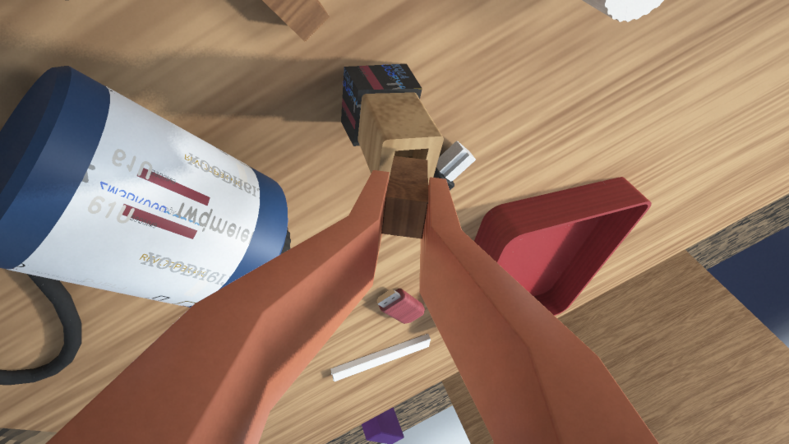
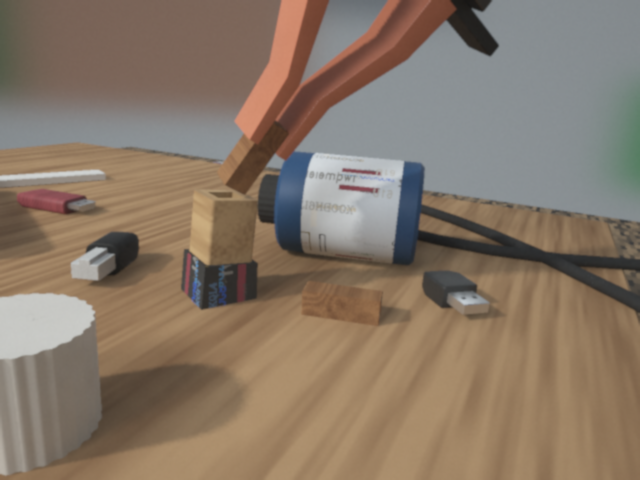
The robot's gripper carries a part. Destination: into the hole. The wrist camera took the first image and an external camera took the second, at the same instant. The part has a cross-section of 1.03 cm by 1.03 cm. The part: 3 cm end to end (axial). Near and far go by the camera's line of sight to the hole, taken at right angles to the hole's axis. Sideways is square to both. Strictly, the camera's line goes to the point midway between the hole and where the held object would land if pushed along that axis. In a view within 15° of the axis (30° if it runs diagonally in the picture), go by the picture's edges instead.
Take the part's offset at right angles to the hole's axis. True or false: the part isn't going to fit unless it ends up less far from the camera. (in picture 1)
False
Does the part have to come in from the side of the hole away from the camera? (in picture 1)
No
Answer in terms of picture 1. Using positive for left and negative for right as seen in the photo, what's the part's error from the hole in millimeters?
+1.4 mm
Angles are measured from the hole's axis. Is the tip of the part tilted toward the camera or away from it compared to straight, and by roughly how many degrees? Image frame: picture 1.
Away from the camera, 27.6°
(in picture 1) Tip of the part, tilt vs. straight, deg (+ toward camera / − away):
-27.6°
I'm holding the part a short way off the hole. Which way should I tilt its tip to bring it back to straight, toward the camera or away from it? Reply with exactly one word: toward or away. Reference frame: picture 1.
toward
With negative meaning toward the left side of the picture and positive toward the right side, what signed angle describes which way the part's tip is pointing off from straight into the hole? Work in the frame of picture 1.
+10.8°
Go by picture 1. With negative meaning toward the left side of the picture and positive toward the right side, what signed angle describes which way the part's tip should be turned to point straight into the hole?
-10.8°
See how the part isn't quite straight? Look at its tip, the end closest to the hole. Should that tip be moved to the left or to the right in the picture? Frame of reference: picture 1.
Left
